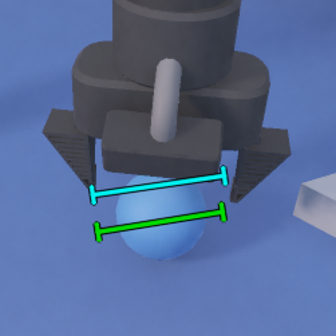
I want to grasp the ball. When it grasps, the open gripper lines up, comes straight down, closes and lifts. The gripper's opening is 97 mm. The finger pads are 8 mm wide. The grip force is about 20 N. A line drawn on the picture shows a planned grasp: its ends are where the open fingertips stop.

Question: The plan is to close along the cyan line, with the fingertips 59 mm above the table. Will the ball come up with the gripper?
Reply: No
